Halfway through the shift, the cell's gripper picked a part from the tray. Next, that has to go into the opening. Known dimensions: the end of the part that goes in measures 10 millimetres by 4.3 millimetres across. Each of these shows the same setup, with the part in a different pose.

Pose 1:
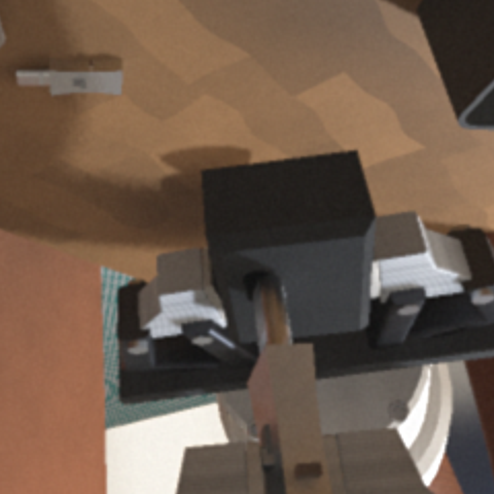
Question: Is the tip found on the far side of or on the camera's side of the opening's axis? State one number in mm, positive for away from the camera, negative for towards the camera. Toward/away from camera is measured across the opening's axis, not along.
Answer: -0.5

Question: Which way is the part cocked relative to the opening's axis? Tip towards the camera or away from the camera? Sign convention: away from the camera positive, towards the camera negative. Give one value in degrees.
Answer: -5

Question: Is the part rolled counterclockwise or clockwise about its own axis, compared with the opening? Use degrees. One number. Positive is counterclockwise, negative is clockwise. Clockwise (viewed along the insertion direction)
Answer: -14

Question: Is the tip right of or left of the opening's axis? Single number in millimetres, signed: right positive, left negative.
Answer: +1.5

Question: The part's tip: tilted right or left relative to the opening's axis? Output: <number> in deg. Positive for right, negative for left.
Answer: -1

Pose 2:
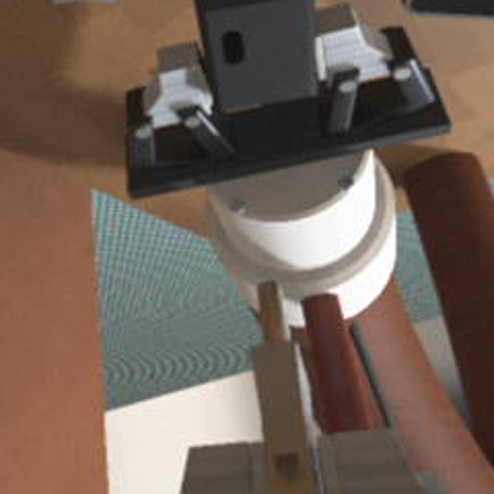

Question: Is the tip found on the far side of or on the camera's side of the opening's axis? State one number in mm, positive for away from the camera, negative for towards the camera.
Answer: +3.0

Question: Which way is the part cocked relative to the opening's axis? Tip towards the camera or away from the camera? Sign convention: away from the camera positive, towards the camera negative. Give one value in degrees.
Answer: +3

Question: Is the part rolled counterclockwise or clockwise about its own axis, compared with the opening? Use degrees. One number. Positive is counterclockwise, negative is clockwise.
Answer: +5

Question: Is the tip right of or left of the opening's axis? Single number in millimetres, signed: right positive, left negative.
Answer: -1.3

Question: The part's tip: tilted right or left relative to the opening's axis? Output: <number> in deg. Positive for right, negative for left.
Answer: +2

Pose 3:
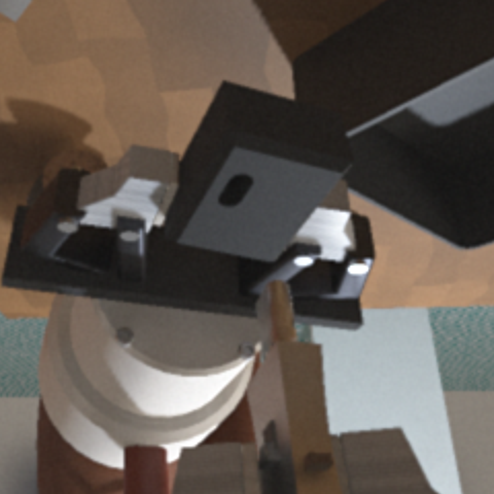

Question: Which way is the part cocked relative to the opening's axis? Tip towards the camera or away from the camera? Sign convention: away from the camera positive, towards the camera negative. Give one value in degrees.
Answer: 0

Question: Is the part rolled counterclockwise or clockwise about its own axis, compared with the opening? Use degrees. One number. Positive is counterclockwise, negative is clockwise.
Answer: +8

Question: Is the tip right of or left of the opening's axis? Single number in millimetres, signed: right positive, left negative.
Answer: +4.7

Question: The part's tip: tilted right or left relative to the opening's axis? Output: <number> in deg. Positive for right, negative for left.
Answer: 0

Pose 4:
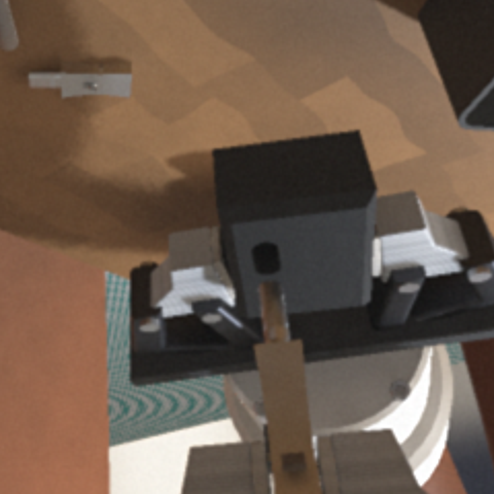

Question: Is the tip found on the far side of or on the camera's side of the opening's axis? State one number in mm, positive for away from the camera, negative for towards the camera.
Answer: 0.0

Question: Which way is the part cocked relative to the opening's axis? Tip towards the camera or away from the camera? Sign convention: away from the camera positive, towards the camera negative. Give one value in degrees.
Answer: 0

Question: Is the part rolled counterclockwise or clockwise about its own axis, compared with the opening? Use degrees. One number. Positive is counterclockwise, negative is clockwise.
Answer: 0

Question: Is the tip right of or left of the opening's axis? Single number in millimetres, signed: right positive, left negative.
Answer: 0.0

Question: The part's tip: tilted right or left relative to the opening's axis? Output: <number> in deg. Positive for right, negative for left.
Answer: 0

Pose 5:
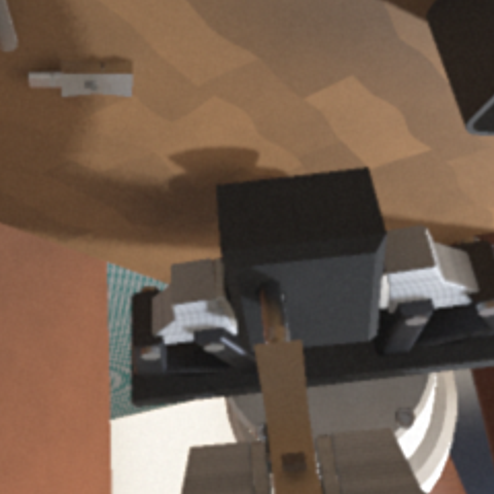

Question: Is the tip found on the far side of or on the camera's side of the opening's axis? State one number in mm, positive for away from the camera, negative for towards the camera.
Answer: -2.3

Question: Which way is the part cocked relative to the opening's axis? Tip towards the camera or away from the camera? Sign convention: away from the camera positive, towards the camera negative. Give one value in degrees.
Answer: +2

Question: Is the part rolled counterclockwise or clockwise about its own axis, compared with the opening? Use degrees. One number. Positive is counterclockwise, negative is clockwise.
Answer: 0

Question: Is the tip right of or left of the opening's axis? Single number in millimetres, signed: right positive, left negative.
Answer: +0.1

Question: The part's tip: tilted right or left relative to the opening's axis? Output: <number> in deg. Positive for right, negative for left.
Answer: -1

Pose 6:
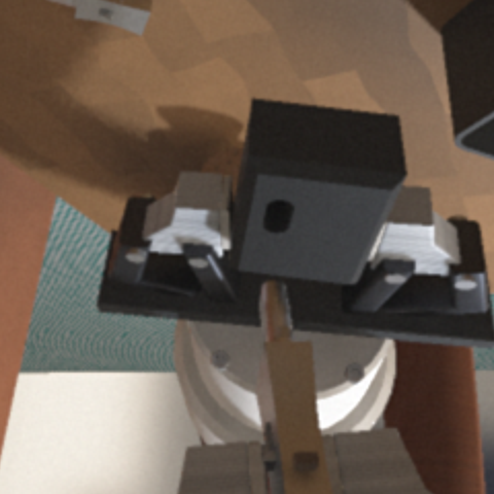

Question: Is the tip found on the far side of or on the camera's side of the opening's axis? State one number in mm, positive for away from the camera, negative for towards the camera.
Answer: +4.2

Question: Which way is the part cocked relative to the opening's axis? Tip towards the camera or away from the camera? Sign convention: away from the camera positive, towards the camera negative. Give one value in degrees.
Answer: +2

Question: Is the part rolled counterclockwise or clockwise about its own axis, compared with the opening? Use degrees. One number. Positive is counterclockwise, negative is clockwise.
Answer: +2

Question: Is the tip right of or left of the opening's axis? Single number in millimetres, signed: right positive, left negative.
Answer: -0.7

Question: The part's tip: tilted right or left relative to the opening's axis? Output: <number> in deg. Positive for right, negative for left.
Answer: -8

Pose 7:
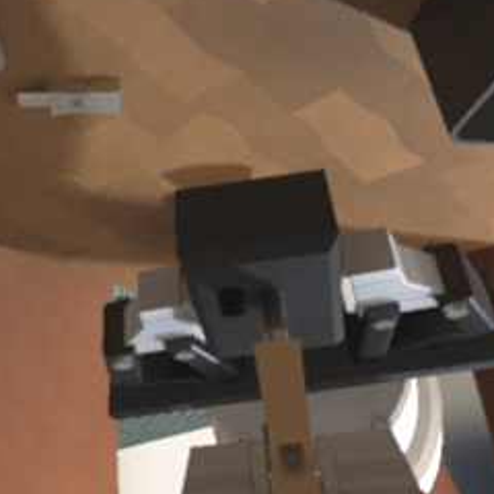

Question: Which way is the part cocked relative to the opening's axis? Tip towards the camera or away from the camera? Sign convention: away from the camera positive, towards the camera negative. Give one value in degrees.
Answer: +6

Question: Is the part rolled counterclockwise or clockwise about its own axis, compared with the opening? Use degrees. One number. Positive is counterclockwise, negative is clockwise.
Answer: -1

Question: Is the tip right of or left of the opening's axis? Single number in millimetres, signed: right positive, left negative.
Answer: +7.4

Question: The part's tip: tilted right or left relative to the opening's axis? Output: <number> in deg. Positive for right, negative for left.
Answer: 0

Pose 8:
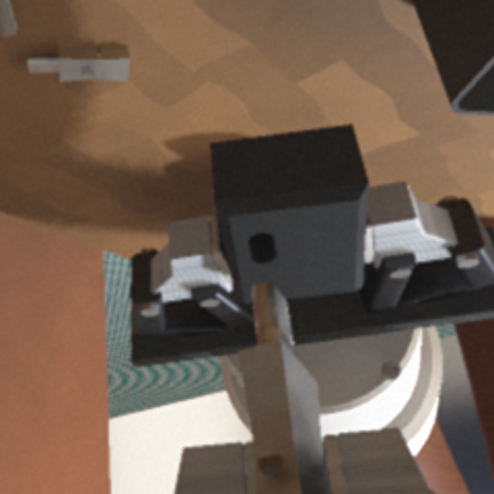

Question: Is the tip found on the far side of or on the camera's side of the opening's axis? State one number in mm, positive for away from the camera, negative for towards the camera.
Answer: -3.1

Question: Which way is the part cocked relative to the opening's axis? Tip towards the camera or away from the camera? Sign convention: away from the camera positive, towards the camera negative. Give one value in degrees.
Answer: +2

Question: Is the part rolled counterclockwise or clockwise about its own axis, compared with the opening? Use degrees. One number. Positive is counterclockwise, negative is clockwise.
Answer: +18

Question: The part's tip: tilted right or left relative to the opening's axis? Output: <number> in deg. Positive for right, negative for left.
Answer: 0
